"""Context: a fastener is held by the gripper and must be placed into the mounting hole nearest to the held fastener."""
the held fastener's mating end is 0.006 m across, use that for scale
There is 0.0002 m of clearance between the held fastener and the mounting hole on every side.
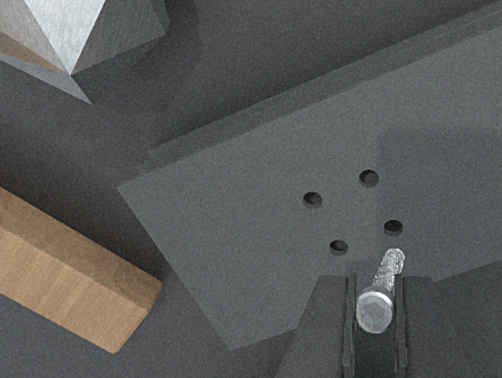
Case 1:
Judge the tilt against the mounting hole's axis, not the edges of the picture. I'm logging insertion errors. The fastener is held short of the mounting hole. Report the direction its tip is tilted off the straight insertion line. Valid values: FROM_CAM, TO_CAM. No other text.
FROM_CAM
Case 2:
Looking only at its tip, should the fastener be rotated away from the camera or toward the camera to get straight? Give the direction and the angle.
Toward the camera, 20°
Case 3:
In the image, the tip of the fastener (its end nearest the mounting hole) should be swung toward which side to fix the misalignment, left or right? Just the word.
left
